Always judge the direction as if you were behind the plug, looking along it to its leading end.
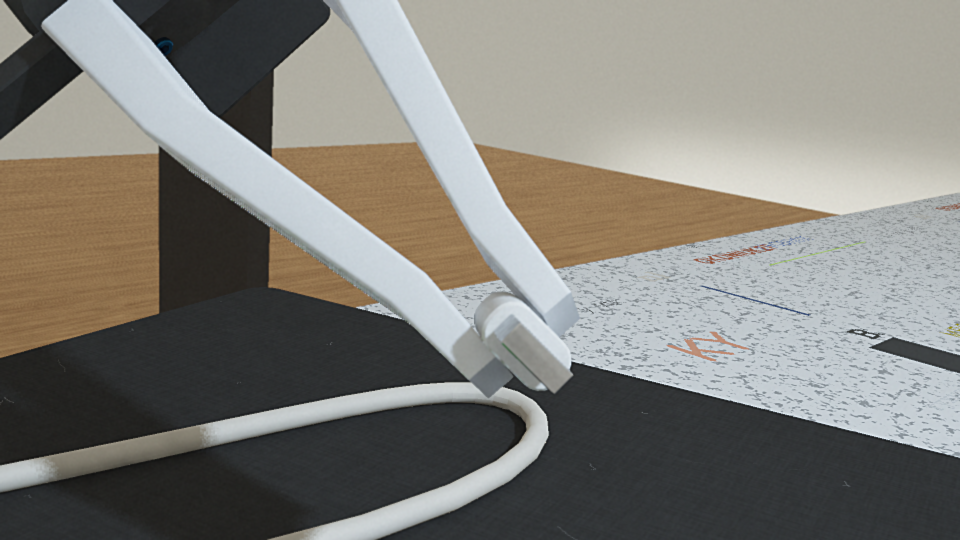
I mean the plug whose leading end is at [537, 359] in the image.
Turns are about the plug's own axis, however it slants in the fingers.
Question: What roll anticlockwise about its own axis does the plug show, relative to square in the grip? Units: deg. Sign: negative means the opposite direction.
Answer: -4.6
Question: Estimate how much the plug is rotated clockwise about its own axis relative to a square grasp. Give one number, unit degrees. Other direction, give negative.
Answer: 4.6
